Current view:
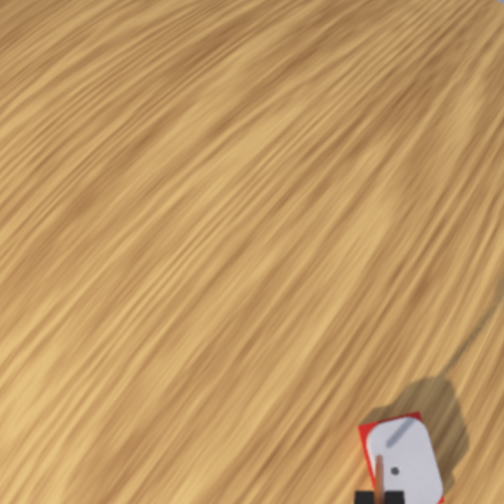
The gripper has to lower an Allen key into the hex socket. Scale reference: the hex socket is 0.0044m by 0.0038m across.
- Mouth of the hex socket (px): (395, 470)
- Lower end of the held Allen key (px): (379, 457)
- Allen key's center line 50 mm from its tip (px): (379, 495)
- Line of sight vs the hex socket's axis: 12°
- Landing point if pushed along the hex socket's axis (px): (377, 457)
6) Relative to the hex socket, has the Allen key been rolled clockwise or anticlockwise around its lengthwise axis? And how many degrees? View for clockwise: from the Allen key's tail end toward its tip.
Hard to tell from this view: probably between 45° clockwise and 2° clockwise. I'd look again from closer, or from another side.
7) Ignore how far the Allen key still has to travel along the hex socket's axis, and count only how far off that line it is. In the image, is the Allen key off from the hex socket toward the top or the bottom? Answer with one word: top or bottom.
top
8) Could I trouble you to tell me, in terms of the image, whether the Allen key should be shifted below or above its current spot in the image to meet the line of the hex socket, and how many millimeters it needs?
Below, 6.5 mm
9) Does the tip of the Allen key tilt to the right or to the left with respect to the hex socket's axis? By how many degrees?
Right, 9°
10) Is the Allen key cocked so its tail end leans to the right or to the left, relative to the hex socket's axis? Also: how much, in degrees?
Left, 9°
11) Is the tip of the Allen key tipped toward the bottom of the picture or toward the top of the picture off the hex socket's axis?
Up
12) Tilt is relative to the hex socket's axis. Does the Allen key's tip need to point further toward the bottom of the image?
Yes
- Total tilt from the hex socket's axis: 16°
